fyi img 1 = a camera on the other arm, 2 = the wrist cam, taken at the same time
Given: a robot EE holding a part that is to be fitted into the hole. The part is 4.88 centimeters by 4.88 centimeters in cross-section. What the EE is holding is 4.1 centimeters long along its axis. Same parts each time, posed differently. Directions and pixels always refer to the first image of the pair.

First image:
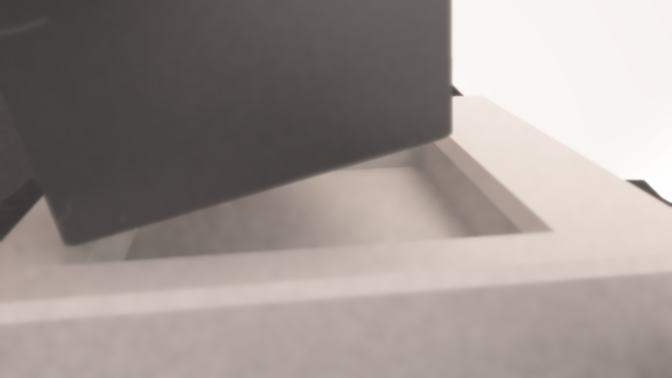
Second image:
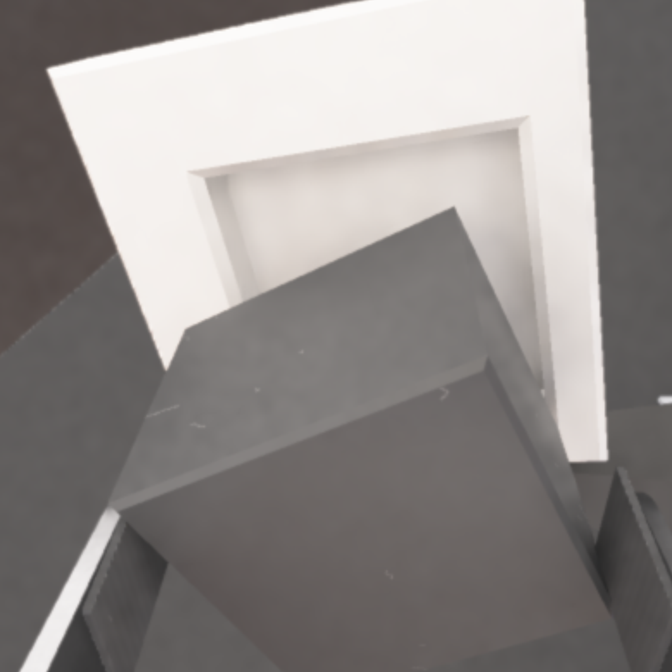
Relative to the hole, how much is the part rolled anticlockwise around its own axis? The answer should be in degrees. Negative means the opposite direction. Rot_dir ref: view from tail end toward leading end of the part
+15

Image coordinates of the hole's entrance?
[298, 167]

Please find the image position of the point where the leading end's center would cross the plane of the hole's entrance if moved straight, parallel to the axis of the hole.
[234, 169]

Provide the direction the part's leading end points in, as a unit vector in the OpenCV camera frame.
[0.10, 0.86, 0.50]

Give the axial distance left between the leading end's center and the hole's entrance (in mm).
7.7 mm

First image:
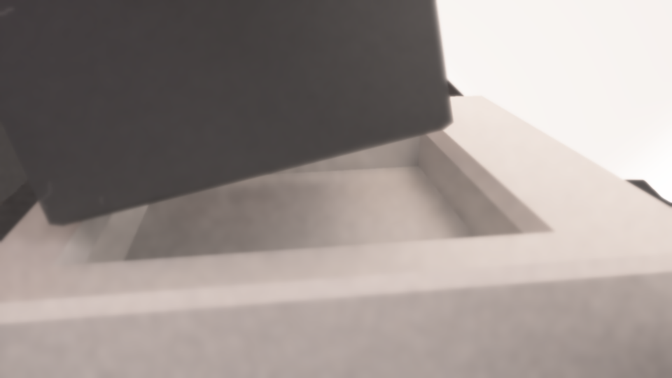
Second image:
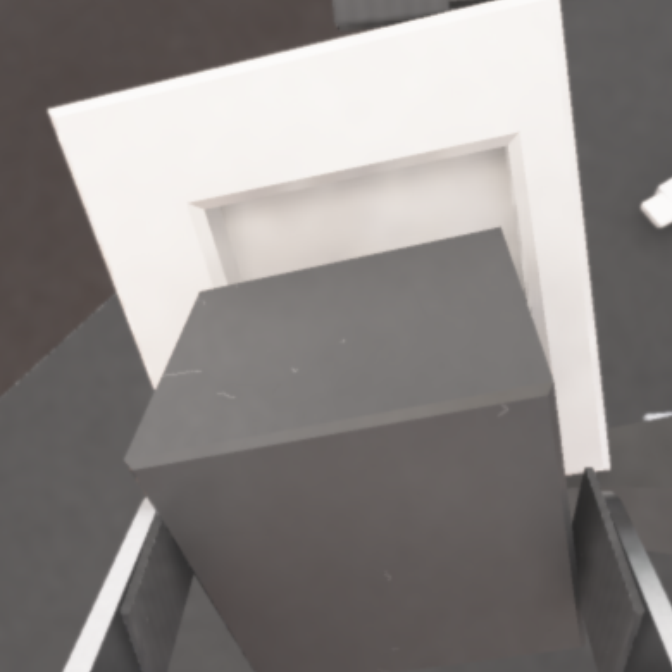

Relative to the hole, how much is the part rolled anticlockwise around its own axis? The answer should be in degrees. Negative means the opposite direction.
+1

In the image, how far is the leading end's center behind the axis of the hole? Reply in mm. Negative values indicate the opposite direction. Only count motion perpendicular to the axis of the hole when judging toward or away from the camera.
+1.0

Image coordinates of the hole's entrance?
[298, 167]

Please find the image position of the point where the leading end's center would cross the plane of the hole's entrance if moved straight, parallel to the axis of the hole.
[256, 167]

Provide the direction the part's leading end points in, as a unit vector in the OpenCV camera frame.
[0.21, 0.89, 0.40]

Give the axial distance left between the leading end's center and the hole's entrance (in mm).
7.4 mm

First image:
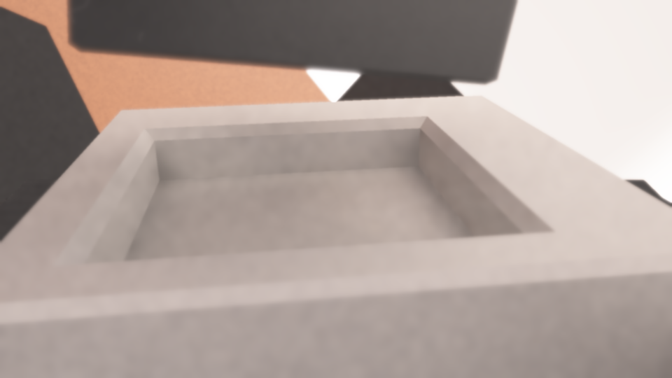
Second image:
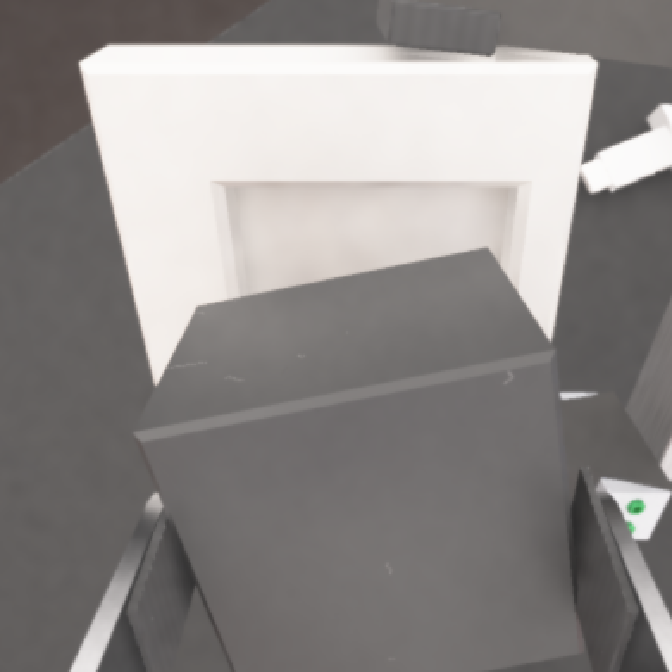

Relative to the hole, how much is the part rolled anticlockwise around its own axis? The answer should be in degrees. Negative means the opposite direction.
+11

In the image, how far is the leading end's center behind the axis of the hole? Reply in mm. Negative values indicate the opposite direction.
0.0

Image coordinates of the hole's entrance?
[298, 167]

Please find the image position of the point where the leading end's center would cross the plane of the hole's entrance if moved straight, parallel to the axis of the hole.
[272, 168]

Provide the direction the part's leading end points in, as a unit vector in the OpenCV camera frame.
[-0.15, 0.91, 0.39]

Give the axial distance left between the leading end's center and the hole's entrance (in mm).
21.3 mm

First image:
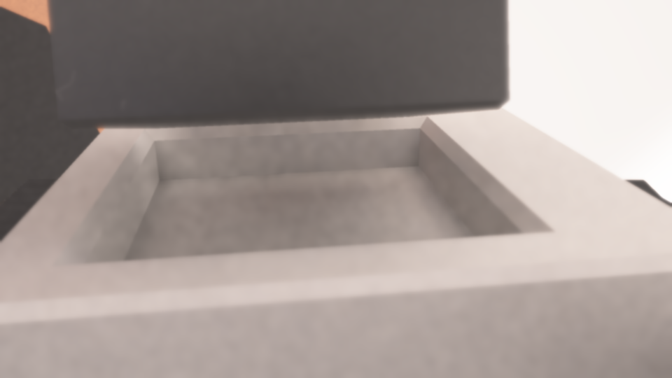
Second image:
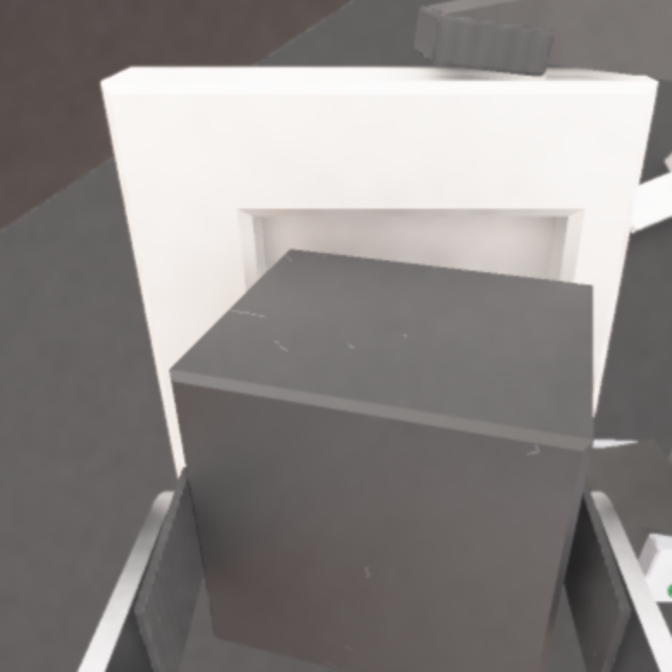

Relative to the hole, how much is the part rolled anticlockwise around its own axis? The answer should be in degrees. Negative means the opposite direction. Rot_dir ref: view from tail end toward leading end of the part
-1

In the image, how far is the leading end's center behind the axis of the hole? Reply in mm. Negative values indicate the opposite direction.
-3.4

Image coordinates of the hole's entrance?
[298, 167]

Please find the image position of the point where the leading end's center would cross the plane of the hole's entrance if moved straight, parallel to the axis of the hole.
[290, 175]

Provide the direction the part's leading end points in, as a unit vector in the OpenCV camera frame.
[0.05, 0.99, 0.11]

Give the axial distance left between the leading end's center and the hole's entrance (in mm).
8.5 mm
